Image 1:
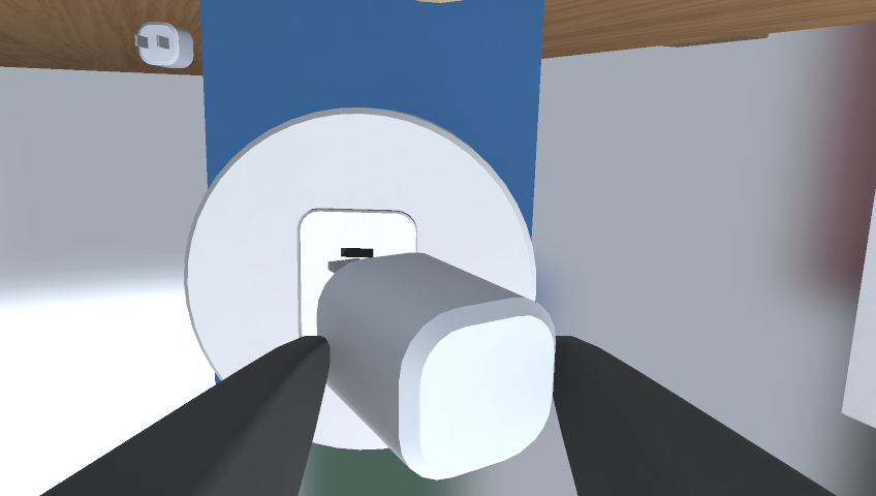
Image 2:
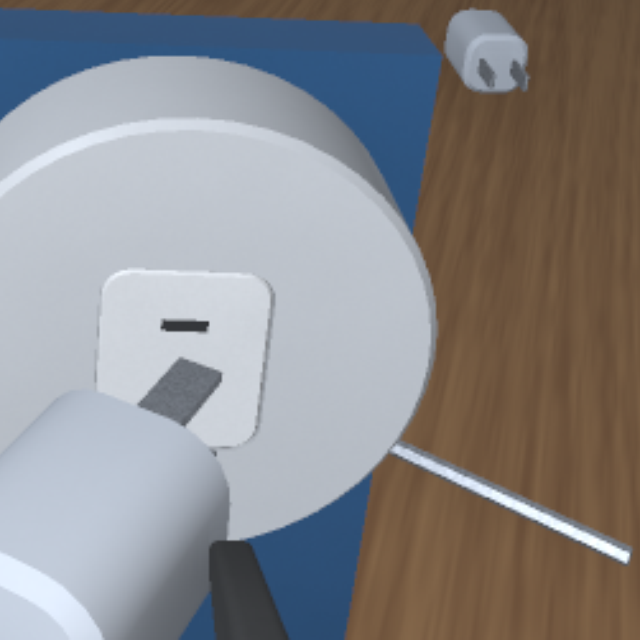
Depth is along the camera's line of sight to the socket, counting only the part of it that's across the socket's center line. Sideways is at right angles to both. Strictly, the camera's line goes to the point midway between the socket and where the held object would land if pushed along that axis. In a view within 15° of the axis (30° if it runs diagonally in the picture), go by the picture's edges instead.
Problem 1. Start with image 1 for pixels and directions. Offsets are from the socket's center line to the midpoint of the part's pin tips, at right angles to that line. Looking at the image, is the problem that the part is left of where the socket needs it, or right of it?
It's left of it.

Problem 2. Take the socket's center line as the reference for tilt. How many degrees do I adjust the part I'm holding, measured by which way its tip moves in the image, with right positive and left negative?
28°

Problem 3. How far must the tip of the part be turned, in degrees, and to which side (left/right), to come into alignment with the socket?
28 degrees, right

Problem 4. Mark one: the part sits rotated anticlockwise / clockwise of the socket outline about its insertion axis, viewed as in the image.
anticlockwise
